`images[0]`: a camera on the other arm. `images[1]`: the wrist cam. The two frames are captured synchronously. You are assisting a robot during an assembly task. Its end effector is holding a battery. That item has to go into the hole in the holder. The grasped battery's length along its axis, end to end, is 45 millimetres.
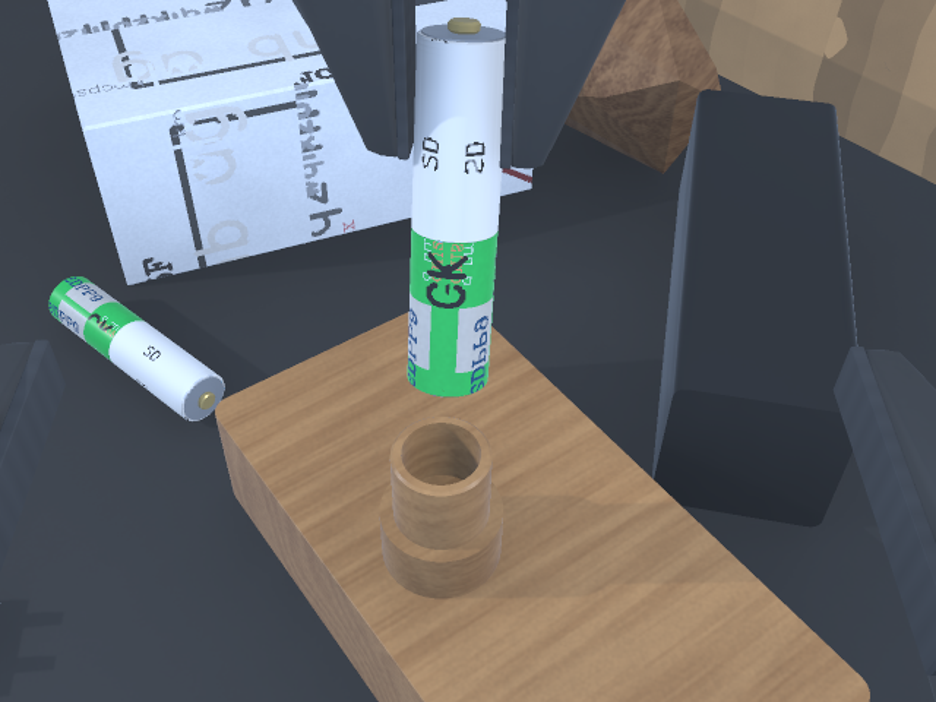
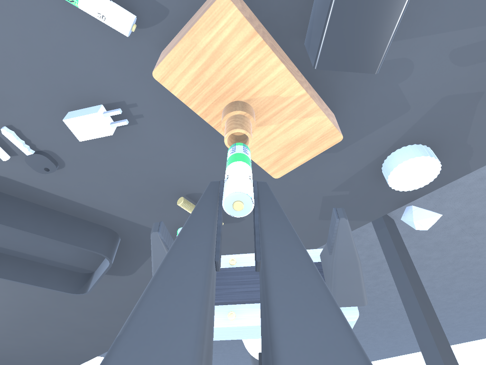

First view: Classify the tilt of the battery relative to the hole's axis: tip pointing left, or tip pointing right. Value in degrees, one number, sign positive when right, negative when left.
-2
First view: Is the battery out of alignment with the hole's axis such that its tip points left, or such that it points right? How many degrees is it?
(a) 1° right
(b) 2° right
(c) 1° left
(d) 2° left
d
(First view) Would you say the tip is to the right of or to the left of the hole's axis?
right
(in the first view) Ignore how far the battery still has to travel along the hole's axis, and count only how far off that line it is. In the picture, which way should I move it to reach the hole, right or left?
left
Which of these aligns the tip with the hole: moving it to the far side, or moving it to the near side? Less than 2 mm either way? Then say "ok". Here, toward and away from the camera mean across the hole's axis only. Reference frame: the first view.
near side
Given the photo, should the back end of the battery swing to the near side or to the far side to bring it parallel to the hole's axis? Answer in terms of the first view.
near side
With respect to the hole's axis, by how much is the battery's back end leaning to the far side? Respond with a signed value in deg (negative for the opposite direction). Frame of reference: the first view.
18
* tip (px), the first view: [447, 379]
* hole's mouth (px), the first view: [441, 453]
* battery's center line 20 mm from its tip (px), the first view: [454, 234]
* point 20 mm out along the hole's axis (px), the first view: [440, 350]
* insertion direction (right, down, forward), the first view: [-0.01, 0.70, 0.71]
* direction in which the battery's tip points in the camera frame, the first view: [-0.05, 0.89, 0.45]
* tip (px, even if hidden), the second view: [239, 153]
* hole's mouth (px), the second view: [238, 141]
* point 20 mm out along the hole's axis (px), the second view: [237, 169]
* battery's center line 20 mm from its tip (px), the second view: [238, 172]
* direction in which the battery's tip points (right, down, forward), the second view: [0.00, -0.47, 0.88]
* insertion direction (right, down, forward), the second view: [0.00, -0.72, 0.69]
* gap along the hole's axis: 12.1 mm
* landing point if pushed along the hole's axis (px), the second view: [239, 136]
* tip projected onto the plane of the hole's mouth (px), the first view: [447, 439]
